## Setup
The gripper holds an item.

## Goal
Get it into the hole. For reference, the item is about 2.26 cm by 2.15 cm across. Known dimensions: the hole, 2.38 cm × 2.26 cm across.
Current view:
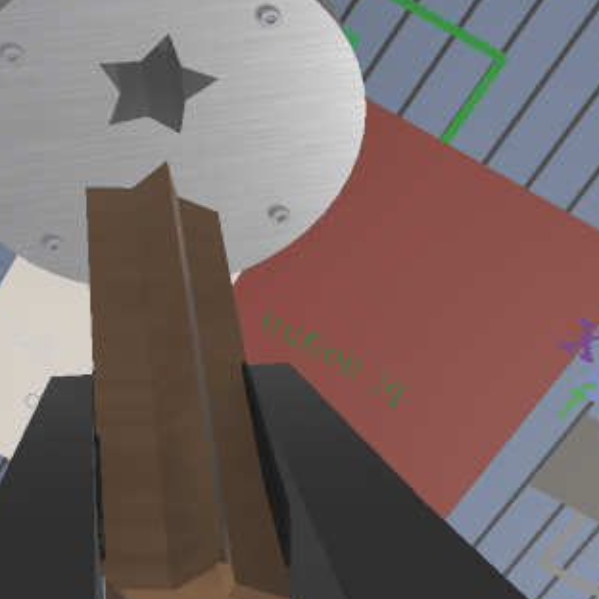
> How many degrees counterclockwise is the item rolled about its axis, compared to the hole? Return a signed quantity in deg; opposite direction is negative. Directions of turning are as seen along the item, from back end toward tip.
-4.8
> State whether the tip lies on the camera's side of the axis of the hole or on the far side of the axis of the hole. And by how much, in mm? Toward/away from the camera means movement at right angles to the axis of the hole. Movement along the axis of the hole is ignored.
camera's side, 1.8 mm
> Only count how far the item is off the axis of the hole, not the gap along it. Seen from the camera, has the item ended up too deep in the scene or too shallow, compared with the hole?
Too shallow
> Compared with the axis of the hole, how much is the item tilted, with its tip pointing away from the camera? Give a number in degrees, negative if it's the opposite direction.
0.7
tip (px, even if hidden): x=145, y=212
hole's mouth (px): x=155, y=87
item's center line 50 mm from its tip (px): x=171, y=453
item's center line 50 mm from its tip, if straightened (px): x=173, y=456
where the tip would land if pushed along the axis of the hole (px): x=131, y=83
